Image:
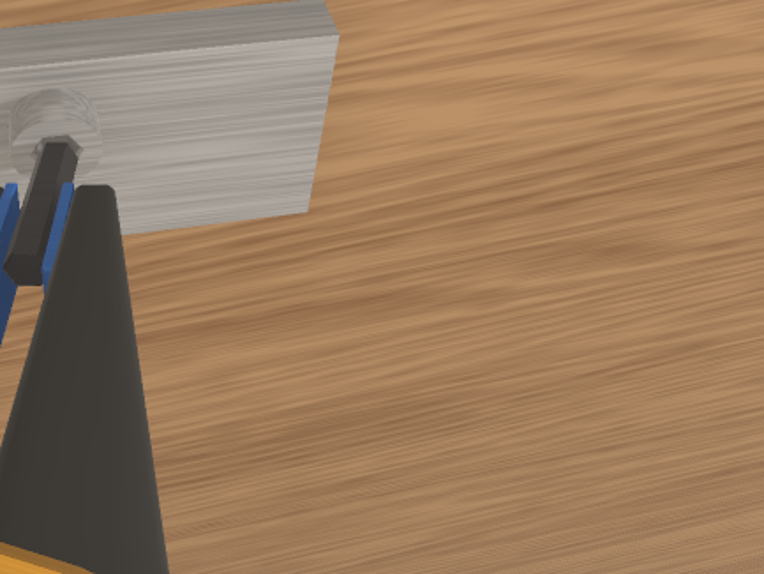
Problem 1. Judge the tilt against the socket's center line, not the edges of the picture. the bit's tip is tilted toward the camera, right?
no
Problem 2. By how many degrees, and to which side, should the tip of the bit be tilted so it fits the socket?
10.8° to the left
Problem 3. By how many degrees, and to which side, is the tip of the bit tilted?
10.8° to the right
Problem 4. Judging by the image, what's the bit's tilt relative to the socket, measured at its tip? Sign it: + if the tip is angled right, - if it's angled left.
10.8°
